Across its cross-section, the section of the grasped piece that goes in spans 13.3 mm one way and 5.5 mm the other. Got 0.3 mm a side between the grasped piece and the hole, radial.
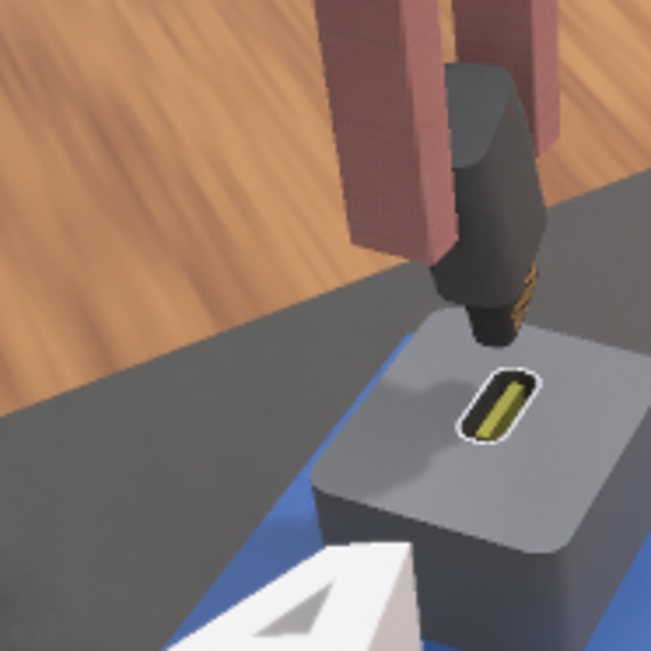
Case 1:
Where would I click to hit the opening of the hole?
[499, 405]
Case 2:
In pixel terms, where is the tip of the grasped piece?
[506, 306]
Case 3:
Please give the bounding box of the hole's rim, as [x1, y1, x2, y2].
[459, 369, 537, 442]
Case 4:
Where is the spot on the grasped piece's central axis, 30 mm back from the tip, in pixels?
[461, 135]
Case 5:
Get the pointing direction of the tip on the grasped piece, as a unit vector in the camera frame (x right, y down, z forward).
[0.09, 0.60, 0.80]
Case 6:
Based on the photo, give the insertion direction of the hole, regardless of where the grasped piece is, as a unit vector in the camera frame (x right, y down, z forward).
[0.00, 0.75, 0.66]
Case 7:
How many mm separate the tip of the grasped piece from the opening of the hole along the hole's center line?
15.0 mm
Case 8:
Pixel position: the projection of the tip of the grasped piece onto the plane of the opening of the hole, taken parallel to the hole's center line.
[514, 396]
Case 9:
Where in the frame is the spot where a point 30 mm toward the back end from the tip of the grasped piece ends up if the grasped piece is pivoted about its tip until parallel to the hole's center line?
[489, 99]
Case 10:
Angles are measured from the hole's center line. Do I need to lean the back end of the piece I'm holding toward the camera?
No.
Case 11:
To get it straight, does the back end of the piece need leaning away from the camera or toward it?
Away from the camera
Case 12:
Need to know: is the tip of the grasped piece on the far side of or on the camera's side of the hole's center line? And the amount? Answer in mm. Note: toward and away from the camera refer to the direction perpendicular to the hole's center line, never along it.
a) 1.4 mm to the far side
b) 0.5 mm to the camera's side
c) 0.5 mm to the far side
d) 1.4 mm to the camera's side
a
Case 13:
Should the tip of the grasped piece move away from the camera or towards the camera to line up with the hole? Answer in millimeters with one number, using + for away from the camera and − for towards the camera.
-1.4
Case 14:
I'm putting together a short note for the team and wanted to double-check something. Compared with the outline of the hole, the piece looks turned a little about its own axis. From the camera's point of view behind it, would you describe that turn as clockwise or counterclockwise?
Counterclockwise
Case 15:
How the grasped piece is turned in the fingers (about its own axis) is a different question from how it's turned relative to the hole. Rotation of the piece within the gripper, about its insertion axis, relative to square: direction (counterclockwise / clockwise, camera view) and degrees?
counterclockwise, 10°
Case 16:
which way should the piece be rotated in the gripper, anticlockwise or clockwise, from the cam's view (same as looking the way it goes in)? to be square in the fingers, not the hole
clockwise
